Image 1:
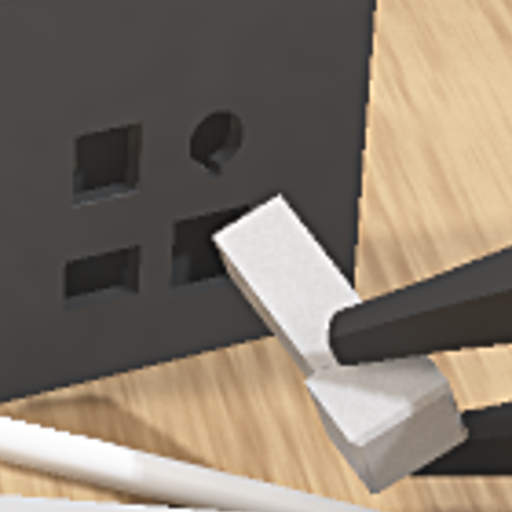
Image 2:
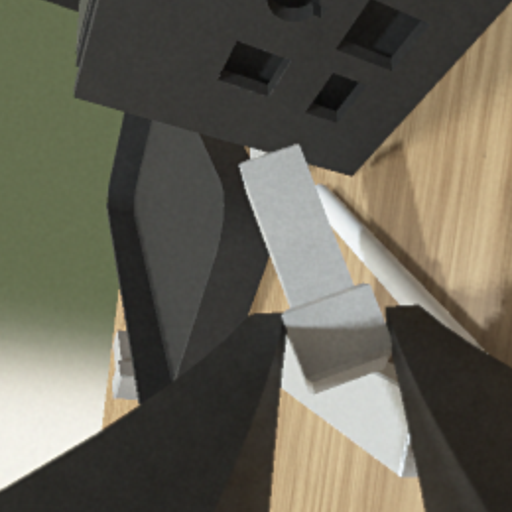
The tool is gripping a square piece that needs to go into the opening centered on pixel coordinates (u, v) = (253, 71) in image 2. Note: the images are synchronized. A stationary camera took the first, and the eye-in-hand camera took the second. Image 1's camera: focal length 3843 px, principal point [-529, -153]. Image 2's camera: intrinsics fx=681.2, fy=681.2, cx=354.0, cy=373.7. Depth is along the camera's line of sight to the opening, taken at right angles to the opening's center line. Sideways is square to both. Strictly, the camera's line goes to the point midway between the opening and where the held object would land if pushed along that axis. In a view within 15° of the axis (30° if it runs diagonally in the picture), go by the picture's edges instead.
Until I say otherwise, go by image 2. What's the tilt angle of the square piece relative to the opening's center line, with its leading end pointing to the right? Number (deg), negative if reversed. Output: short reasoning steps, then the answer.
Leading end at [270, 166]
30 mm back along its center line: [322, 301]
If it were straight, that would be at [275, 302]
The difference has a component of 47.4 px to the right
At about 5.23 px/mm, that's 47.4 / 5.23 = 9.1 mm
Its back end leans asin(9.1 / 30) = 18° that way, so its leading end points to the left
Final answer: -18
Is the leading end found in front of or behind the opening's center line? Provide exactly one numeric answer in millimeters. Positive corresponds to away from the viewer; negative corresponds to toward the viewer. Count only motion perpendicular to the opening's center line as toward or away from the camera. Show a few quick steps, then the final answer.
Image 2: leading end at [270, 166], opening at [253, 71]
Image 1: leading end at [252, 233], opening at [107, 164]
Let g be the gap along the axis, d the offset away from image 2's camera, and s the offset to the right in image 2
s ≈ 3.0 mm
In image 2 it looks 17.6 mm out along the axis: 0.73 g + 0.68 d - 0.01 s = 17.6
In image 1 it looks 24.4 mm out along the axis: 0.67 g - 0.3 d + 0.68 s = 24.4
Solving: g = 30.4 mm, d = -6.7 mm
Final answer: -6.7
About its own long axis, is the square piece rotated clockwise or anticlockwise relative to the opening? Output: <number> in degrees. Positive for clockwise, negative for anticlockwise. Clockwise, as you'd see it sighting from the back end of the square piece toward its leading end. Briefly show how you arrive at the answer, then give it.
Across its leading end, its midline runs from [245, 175] to [296, 158]
Matched to the opening, that would run from [246, 167] to [293, 165]
So it's rolled about 30° anticlockwise
Final answer: -30
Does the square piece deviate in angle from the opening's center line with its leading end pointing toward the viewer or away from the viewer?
Toward
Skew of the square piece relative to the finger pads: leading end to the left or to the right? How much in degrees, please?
Left, 17°
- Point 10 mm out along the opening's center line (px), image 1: [141, 189]
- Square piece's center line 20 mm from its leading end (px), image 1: [321, 322]
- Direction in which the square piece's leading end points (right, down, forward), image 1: [-0.39, -0.62, 0.68]
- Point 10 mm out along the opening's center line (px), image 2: [254, 107]
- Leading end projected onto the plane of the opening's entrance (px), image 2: [266, 47]
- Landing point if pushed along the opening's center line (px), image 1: [147, 154]
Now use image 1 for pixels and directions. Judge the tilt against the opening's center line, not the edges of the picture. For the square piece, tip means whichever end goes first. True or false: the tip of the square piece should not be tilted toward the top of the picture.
True
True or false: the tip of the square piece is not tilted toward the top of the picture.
False
